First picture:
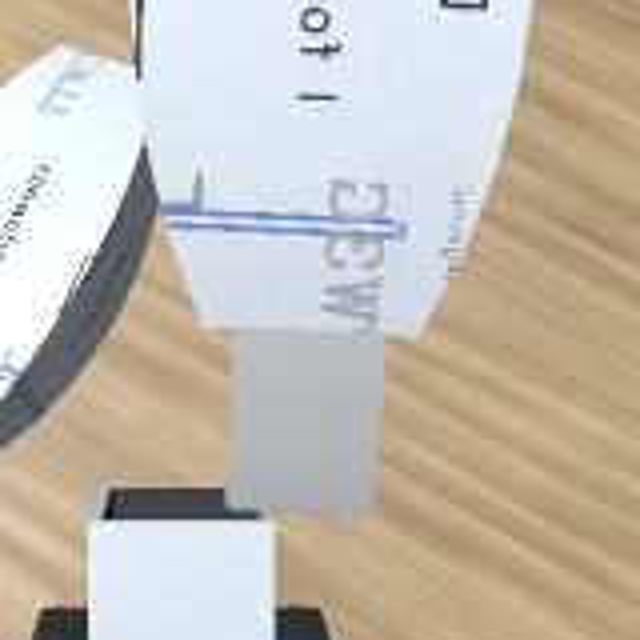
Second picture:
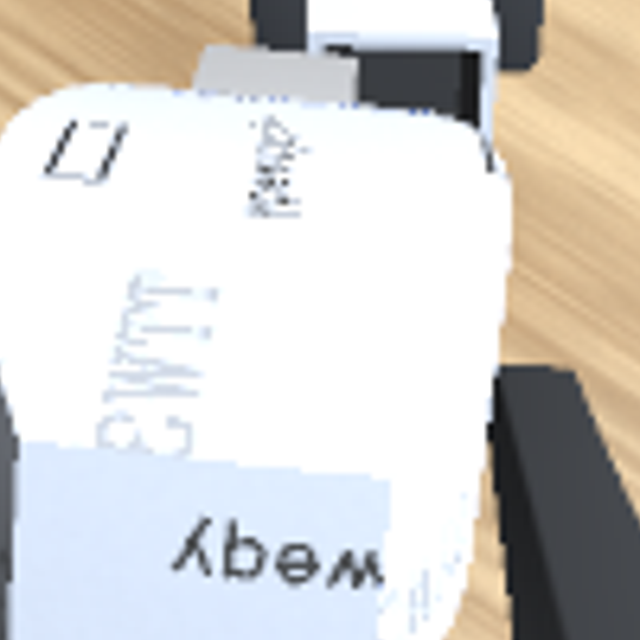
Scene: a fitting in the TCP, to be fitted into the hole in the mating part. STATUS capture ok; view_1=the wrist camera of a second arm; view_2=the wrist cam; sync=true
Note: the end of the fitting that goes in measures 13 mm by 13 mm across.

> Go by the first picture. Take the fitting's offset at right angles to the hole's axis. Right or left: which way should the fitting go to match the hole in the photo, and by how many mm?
Left, 10.8 mm

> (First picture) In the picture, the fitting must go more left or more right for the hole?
More left

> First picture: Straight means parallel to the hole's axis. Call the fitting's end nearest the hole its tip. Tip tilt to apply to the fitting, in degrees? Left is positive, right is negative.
-2.5°

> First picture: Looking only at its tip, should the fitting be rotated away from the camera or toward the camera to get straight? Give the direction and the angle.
Toward the camera, 10.1°

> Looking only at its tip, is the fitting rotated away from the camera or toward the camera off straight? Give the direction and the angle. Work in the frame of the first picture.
Away from the camera, 10.1°

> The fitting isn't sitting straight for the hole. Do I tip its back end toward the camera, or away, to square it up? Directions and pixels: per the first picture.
Away
